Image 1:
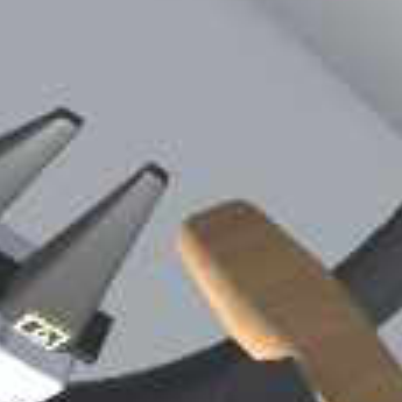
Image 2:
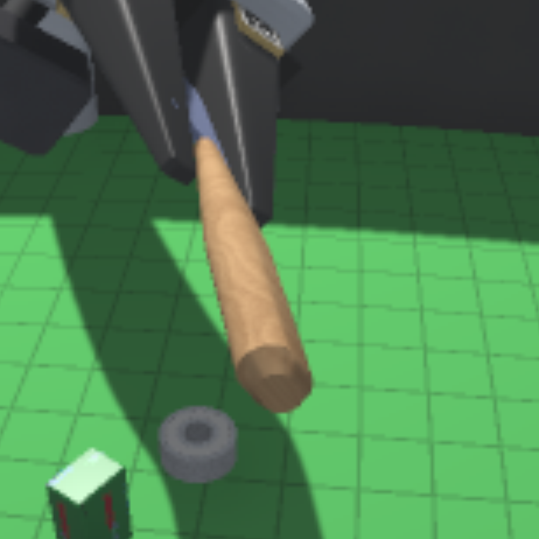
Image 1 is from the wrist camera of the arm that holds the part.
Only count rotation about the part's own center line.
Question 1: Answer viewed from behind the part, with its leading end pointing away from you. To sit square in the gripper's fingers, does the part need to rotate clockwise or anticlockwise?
clockwise
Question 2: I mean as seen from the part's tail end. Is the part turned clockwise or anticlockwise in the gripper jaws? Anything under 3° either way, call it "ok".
anticlockwise
